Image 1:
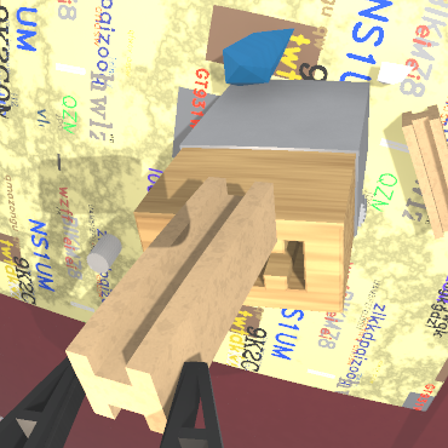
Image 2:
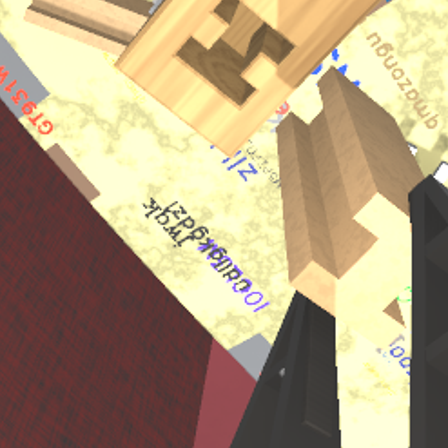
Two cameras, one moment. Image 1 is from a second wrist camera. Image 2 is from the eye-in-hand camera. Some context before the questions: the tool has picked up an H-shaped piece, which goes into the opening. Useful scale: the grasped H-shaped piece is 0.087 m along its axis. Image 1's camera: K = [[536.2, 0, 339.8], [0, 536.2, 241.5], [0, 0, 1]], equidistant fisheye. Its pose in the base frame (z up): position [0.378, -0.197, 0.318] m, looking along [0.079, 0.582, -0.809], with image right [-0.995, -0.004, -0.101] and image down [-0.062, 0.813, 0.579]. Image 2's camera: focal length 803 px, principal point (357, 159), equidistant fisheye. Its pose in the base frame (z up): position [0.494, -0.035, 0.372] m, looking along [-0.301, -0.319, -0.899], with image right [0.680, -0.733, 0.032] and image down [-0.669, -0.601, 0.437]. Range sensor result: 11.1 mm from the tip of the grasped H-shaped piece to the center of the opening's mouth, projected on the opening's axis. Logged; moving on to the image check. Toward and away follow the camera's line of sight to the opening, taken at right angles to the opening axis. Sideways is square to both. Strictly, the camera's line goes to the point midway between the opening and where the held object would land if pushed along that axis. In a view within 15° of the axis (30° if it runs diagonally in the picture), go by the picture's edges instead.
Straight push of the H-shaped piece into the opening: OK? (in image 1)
No. Tilt the H-shaped piece's back end 6 degrees right, pivoting on its tip. Shift the H-shaped piece 18.3 mm right and 28.7 mm to the far side. Then guide it straight in.
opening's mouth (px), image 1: (273, 265)
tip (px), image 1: (243, 209)
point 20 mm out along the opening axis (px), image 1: (263, 298)
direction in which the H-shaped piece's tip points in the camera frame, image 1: [0.21, -0.56, 0.80]
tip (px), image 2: (335, 122)
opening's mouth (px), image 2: (234, 51)
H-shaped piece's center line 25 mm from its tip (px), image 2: (344, 154)
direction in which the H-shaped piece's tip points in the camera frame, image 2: [-0.12, -0.37, 0.92]
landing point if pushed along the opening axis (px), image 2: (335, 107)
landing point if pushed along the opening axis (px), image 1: (250, 193)
